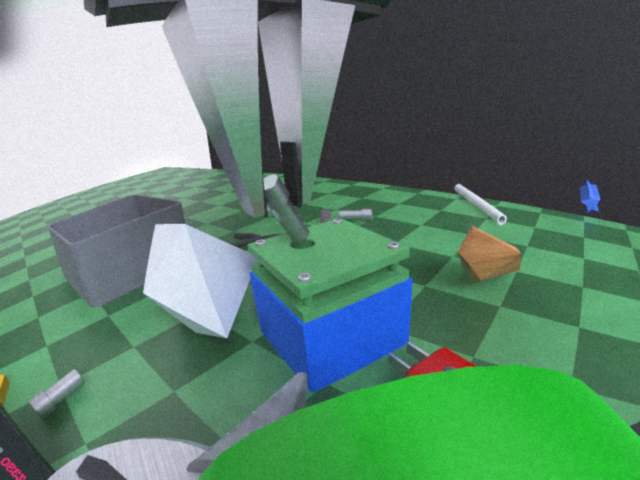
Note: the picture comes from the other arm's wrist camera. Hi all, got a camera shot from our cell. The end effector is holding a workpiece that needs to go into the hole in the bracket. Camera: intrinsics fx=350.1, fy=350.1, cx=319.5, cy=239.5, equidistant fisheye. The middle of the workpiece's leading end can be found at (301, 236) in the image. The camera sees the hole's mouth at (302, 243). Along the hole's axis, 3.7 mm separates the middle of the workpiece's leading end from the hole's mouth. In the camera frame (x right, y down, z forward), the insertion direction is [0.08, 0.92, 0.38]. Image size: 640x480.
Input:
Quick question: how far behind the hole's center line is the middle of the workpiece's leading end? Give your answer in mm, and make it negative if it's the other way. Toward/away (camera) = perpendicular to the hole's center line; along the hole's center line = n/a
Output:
0.7
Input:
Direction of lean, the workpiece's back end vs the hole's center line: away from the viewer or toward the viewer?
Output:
toward
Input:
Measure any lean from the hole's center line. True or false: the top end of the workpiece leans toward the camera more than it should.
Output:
True
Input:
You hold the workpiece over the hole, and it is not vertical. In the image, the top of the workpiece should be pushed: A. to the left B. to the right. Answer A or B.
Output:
B
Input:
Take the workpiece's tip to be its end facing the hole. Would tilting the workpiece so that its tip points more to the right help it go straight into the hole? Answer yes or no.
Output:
no
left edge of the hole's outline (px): (290, 244)
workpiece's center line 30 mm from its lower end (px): (271, 192)
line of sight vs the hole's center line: 68°
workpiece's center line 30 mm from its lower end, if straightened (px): (295, 179)
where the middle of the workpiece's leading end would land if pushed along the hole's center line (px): (301, 242)
